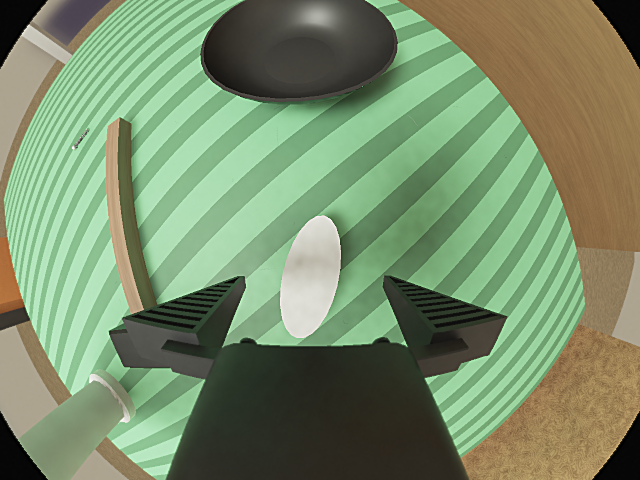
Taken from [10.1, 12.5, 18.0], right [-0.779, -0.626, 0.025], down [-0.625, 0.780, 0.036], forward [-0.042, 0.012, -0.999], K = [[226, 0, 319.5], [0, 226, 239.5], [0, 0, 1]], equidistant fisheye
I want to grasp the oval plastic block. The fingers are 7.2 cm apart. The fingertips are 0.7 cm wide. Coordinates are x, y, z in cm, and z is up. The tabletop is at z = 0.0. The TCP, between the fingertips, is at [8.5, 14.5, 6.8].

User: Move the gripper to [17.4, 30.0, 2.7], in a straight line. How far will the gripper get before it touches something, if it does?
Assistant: About 15.8 cm
